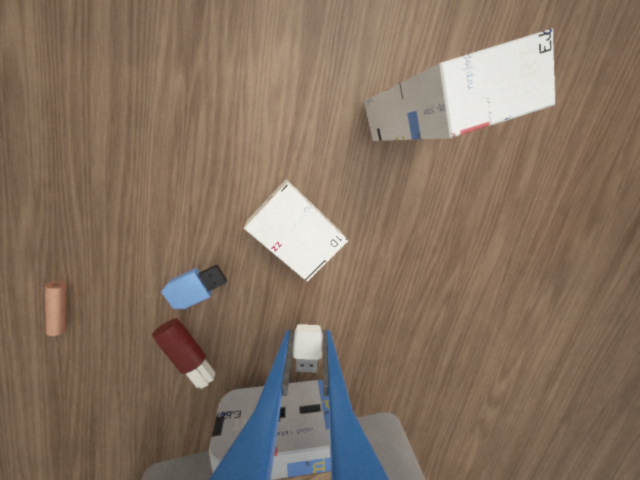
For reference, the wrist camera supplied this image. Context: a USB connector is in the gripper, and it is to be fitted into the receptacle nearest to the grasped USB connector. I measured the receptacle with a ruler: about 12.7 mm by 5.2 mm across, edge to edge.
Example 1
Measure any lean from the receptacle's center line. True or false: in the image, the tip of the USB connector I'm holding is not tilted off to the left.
False
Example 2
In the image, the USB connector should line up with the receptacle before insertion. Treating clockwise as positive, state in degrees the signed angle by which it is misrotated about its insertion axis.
+7°
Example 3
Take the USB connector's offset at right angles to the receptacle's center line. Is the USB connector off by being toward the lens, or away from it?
Away from the lens, 3.6 mm.
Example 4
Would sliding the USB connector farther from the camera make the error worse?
Yes
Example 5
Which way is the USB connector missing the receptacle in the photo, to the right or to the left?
It's missing it to the left.
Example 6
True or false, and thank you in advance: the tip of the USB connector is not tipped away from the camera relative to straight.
False
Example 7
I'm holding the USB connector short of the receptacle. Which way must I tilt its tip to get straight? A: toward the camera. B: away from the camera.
A
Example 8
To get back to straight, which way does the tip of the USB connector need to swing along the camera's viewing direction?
Toward the camera
